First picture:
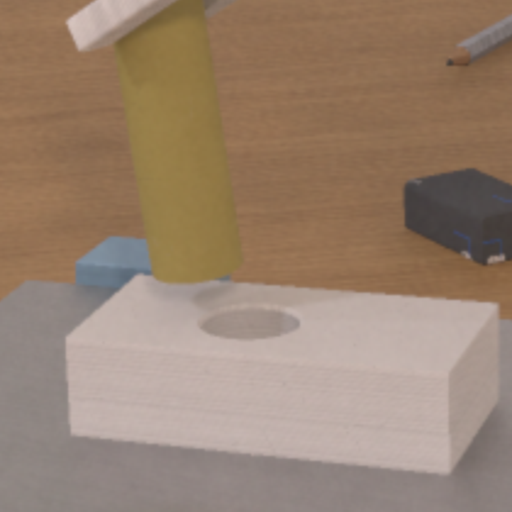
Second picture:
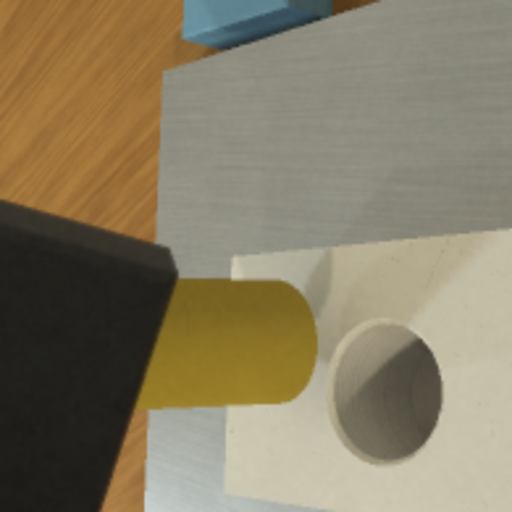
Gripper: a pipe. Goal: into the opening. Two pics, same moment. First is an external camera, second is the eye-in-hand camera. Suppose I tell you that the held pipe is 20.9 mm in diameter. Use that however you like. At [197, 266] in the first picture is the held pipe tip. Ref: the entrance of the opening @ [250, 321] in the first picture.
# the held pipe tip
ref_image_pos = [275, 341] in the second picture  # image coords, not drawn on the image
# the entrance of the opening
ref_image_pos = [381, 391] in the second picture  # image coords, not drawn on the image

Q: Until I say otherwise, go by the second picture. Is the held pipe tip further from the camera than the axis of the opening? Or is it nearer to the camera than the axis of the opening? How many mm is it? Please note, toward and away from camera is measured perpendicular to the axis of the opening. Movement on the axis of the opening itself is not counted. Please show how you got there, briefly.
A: The second picture: tip at [275, 341], opening at [381, 391]
The first picture: tip at [197, 266], opening at [250, 321]
Let g be the gap along the axis, d the offset away from the second picture's camera, and s the offset downward in the second picture
s ≈ -6.7 mm
In the second picture it looks 17.4 mm out along the axis: 0.64 g + 0.76 d + 0.02 s = 17.4
In the first picture it looks 12.7 mm out along the axis: 0.94 g + 0.13 d - 0.31 s = 12.7
Solving: g = 9.2 mm, d = 15.3 mm
Answer: Further, 15.3 mm

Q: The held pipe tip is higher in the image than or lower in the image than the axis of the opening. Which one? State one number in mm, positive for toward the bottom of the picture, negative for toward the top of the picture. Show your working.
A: Tip at [275, 341], opening at [381, 391]
Gap along the axis ≈ 9.2 mm
Pushed straight in, it lands at [313, 345]
Its miss has a component of 40.3 px toward the top of the picture
Scale that way ≈ 5.98 px/mm
Offset = 40.3 / 5.98 = 6.7 mm
Answer: -6.7

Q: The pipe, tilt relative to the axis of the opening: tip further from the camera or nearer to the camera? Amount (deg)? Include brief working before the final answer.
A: If it were straight, the pipe would be seen about 45° from end-on
It's seen about 50° from end-on
Its tail end leans 50 - 45 = 5° further from the camera, so its tip points nearer to the camera
Answer: Nearer, 5 degrees

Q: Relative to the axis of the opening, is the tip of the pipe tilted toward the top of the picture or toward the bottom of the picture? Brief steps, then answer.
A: Tip at [275, 341]
20 mm back along its center line: [177, 342]
If it were straight, that would be at [184, 333]
The difference has a component of 10.0 px toward the bottom of the picture
At about 6.25 px/mm, that's 10.0 / 6.25 = 1.6 mm
Its tail end leans asin(1.6 / 20) = 5° that way, so its tip points toward the top of the picture
Answer: Up

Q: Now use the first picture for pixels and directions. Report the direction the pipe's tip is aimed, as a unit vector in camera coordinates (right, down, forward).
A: [0.15, 0.93, 0.34]

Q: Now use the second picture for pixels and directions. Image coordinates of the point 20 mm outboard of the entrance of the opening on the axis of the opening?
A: [293, 385]

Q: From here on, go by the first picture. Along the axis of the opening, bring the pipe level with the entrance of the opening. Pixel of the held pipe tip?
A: [199, 304]
